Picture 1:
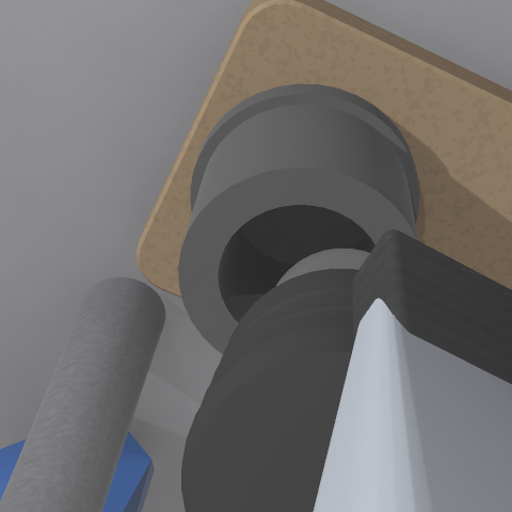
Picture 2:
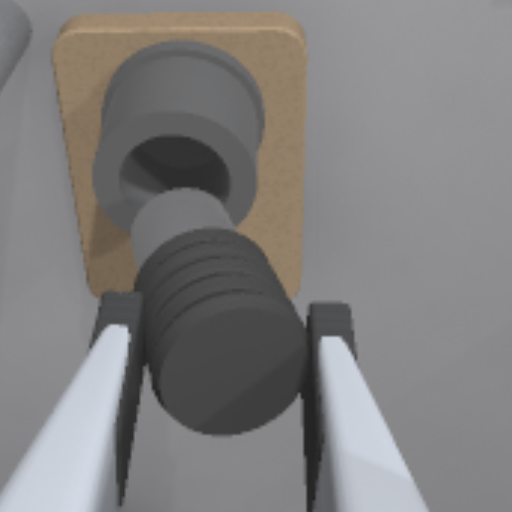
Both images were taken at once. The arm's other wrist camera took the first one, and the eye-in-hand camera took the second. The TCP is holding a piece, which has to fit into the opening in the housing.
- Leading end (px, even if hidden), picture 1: [343, 323]
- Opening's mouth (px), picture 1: [301, 279]
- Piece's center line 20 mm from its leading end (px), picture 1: [341, 368]
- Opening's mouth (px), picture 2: [174, 183]
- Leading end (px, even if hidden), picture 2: [180, 231]
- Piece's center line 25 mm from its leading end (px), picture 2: [202, 287]
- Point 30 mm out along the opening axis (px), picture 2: [163, 265]
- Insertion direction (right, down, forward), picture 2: [0.01, -0.56, 0.83]
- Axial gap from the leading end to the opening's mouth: 10.5 mm
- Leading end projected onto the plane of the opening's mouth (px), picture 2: [183, 205]
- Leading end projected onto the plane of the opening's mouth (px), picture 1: [342, 285]
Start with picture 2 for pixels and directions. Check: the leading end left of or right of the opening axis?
Right
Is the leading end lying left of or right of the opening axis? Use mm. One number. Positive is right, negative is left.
2.8
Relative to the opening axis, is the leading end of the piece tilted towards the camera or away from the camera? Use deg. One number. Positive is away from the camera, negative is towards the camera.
12
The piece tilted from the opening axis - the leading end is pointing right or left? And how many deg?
Left, 13°
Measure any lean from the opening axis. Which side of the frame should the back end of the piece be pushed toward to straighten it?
Left
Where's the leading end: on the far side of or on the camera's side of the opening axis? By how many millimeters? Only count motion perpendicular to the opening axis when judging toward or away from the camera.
Far side, 6.1 mm
